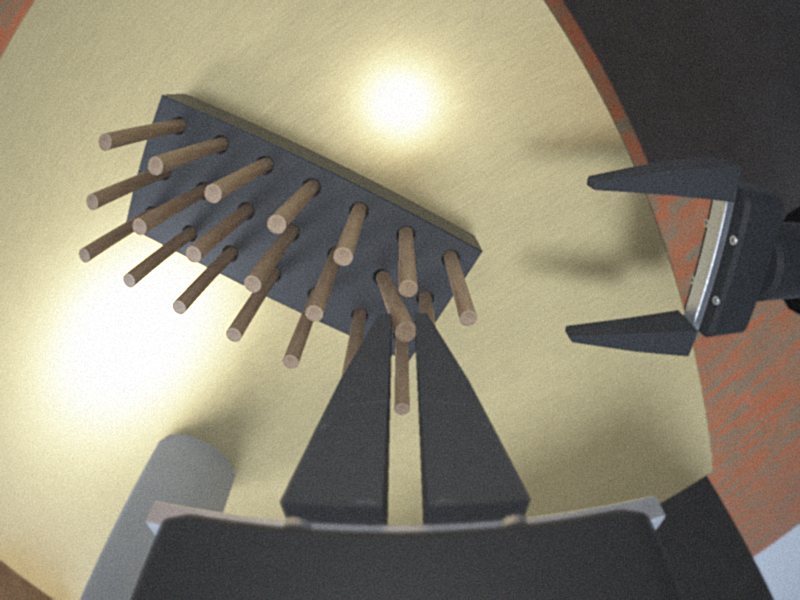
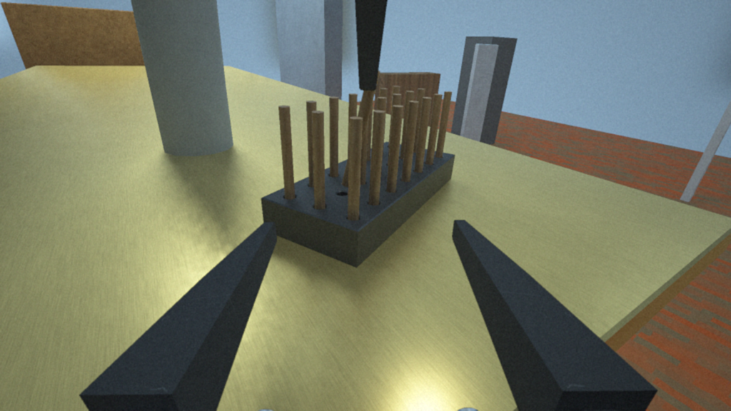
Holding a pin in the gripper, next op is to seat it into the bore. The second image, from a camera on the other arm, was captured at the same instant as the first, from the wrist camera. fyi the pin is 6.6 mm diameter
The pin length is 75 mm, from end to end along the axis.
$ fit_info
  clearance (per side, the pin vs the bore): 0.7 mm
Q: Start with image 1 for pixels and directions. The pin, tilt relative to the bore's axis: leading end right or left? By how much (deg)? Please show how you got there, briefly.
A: Leading end at (383, 277)
50 mm back along its center line: (395, 308)
If it were straight, that would be at (378, 333)
The difference has a component of 15.1 px right
At about 2.75 px/mm, that's 15.1 / 2.75 = 5.5 mm
Its tail end leans asin(5.5 / 50) = 6° that way, so its leading end points left
Answer: 6° left
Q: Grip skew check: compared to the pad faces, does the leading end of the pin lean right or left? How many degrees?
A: 8° left
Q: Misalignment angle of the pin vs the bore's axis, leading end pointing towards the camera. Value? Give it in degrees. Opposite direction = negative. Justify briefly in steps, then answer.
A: Leading end at (383, 277)
50 mm back along its center line: (395, 308)
If it were straight, that would be at (378, 333)
The difference has a component of 25.2 px towards the camera
At about 2.37 px/mm, that's 25.2 / 2.37 = 10.6 mm
Its tail end leans asin(10.6 / 50) = 12° that way, so its leading end points away from the camera
Answer: -12
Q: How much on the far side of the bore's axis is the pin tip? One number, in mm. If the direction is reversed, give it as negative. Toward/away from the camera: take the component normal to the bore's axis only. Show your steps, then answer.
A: Image 1: leading end at (383, 277), bore at (381, 277)
Image 2: leading end at (346, 184), bore at (342, 193)
Let g be the gap along the axis, d the offset away from image 1's camera, and s the offset to the right in image 1
s ≈ 0.7 mm
In image 1 it looks 0.1 mm out along the axis: 0.41 g + 0.91 d = 0.1
In image 2 it looks 5.8 mm out along the axis: 0.91 g + 0.08 d - 0.4 s = 5.8
Solving: g = 6.9 mm, d = -3.0 mm
Answer: -3.0
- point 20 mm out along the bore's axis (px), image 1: (379, 295)
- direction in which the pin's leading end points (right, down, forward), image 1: [-0.13, -0.26, 0.96]
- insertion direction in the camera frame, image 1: [0.00, -0.45, 0.89]
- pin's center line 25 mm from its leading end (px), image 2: (354, 151)
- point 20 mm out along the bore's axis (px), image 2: (342, 165)
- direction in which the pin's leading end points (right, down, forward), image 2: [-0.23, 0.80, 0.55]
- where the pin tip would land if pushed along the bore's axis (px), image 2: (346, 194)
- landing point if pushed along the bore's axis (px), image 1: (383, 271)
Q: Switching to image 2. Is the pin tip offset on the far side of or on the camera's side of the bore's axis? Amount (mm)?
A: 1.3 mm to the camera's side
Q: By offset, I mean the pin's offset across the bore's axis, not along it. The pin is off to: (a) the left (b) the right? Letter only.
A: b
